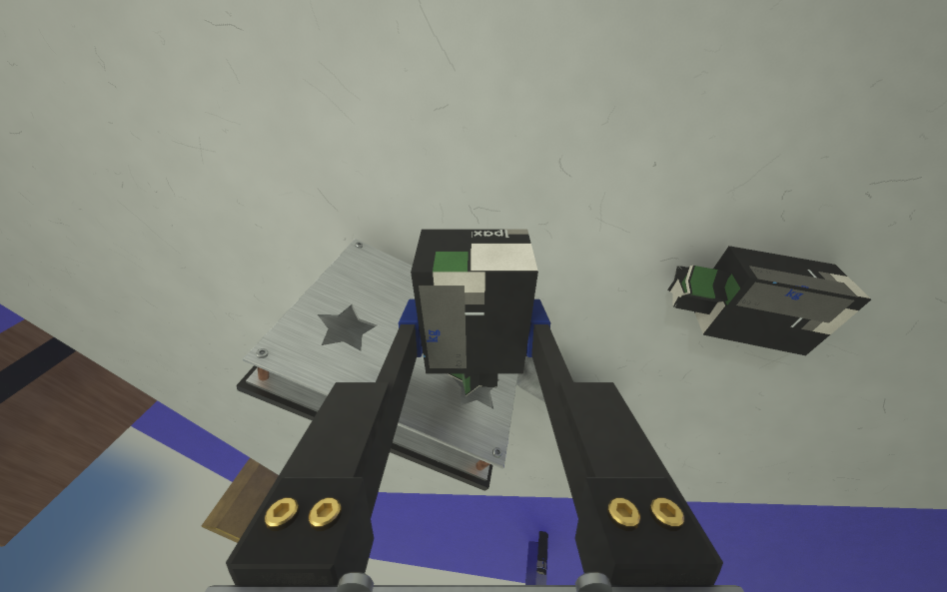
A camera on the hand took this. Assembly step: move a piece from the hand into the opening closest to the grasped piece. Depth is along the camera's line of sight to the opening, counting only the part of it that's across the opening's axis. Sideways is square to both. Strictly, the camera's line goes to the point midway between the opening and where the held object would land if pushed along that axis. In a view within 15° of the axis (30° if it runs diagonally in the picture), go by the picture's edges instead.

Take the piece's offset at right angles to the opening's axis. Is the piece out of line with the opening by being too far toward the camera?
Yes

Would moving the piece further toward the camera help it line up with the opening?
No

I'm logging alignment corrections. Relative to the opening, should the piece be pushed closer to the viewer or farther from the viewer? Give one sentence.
It should be pushed farther from the viewer.

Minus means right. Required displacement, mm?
-3.7 mm

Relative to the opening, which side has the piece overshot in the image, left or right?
Left

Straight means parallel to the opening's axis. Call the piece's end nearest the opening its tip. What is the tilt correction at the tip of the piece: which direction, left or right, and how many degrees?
Left, 22.2°

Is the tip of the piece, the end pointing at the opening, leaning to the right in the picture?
Yes

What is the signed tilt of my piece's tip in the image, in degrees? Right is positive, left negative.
22.2°

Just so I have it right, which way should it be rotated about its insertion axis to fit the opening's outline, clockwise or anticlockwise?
Clockwise

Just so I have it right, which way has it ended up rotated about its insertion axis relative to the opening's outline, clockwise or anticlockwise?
Anticlockwise
